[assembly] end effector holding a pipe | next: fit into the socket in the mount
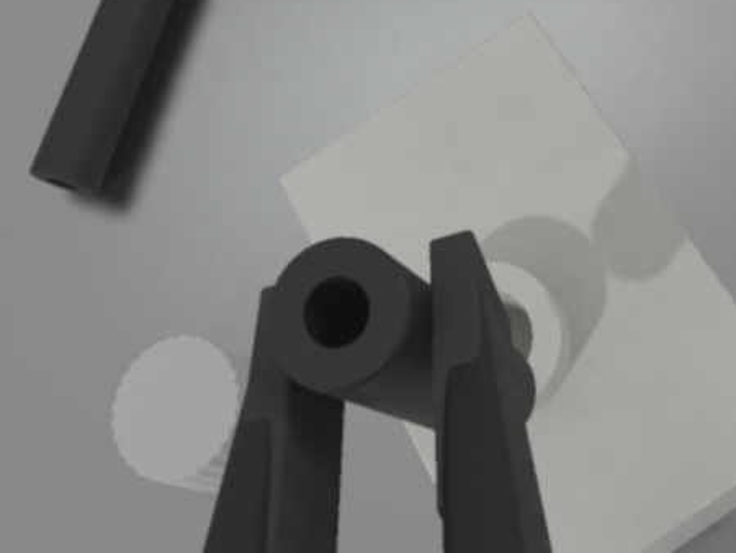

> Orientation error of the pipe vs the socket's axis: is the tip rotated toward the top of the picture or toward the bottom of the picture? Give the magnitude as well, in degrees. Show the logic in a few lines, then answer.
Tip at (486, 390)
50 mm back along its center line: (402, 346)
If it were straight, that would be at (388, 325)
The difference has a component of 21.8 px toward the bottom of the picture
At about 8.24 px/mm, that's 21.8 / 8.24 = 2.6 mm
Its back end leans asin(2.6 / 50) = 3° that way, so its tip points toward the top of the picture
Answer: 3 degrees up

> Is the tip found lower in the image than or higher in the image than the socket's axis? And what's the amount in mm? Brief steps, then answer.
Tip at (486, 390), socket at (486, 337)
Gap along the axis ≈ 17.1 mm
Pushed straight in, it lands at (510, 407)
Its miss has a component of 70.8 px toward the bottom of the picture
Scale that way ≈ 6.03 px/mm
Offset = 70.8 / 6.03 = 11.7 mm
Answer: 11.7 mm lower

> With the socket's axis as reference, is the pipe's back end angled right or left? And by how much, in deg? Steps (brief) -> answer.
Tip at (486, 390)
50 mm back along its center line: (402, 346)
If it were straight, that would be at (388, 325)
The difference has a component of 14.4 px right
At about 7.62 px/mm, that's 14.4 / 7.62 = 1.9 mm
Its back end leans asin(1.9 / 50) = 2° that way, so its tip points left
Answer: 2 degrees right

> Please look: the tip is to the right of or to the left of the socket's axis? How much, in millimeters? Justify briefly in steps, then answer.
Tip at (486, 390), socket at (486, 337)
Gap along the axis ≈ 17.1 mm
Pushed straight in, it lands at (510, 407)
Its miss has a component of 23.6 px right
Scale that way ≈ 5.61 px/mm
Offset = 23.6 / 5.61 = 4.2 mm
Answer: 4.2 mm right

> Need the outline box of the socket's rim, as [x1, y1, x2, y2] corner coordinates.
[440, 289, 532, 387]

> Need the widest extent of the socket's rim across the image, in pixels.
99

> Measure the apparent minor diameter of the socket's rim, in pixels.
91

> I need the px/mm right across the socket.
5.5

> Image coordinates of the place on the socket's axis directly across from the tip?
(460, 316)
